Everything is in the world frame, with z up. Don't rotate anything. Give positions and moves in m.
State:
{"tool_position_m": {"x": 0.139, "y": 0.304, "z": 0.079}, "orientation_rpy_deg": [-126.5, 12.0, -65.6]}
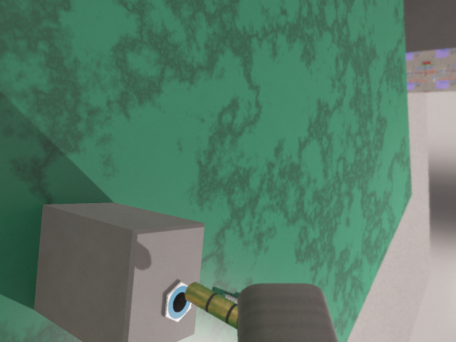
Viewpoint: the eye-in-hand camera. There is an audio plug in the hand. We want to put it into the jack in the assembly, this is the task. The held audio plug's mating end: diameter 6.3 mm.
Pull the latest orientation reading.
[-126.5, 12.0, -65.6]
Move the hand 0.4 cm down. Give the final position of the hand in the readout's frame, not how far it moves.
{"x": 0.139, "y": 0.304, "z": 0.075}
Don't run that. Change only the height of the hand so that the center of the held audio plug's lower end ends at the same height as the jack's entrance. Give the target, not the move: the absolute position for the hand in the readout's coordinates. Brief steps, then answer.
Now at {"x": 0.139, "y": 0.304, "z": 0.079}
Move by {"x": 0.000, "y": 0.000, "z": -0.007}
x: 0.139 + 0.000 = 0.139
y: 0.304 + 0.000 = 0.304
z: 0.079 - 0.007 = 0.072
So: {"x": 0.139, "y": 0.304, "z": 0.072}
